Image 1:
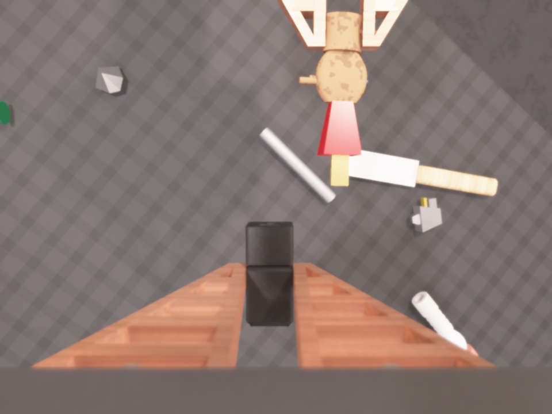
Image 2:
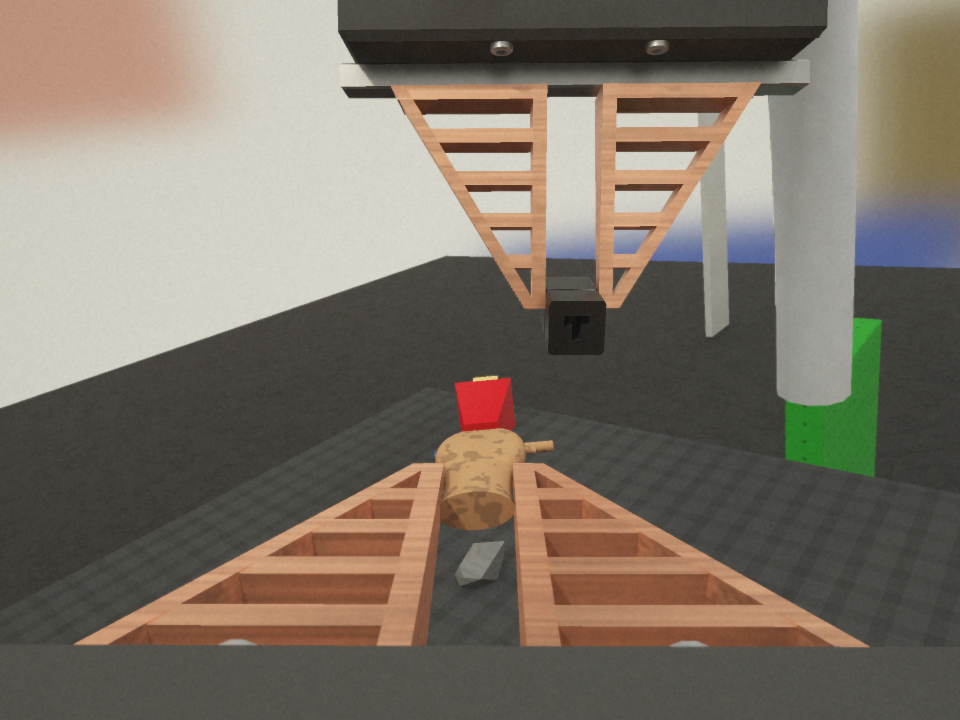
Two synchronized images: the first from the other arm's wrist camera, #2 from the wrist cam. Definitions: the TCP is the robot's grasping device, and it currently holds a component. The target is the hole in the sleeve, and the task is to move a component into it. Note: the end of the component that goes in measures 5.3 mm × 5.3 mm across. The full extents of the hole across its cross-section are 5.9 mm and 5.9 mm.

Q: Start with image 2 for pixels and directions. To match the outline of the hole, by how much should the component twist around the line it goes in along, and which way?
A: Clockwise, 6°.
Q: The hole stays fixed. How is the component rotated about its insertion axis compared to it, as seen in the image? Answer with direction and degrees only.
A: counterclockwise 6 degrees
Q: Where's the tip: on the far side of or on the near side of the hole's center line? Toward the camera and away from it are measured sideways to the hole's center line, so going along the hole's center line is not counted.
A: Far side
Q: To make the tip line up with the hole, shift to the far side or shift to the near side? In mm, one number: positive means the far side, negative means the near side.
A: -6.4
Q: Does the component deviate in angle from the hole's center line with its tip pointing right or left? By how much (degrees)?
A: 1° right
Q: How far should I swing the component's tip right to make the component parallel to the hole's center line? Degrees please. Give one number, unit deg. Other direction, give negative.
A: -1
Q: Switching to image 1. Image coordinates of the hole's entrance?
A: (270, 224)
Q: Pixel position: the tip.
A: (337, 185)
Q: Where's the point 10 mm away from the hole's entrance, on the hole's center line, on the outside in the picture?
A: (269, 188)
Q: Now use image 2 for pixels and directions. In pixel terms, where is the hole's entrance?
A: (576, 328)
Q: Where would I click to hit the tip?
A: (486, 387)
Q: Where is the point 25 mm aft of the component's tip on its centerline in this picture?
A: (482, 437)
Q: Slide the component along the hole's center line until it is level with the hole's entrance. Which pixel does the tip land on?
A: (487, 370)
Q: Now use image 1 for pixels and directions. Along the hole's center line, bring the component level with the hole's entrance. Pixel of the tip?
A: (337, 220)
